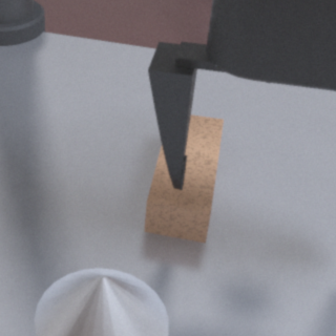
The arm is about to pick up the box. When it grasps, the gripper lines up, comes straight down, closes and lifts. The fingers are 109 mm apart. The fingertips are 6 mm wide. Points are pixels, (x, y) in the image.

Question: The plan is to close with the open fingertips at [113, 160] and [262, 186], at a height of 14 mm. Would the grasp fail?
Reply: No.
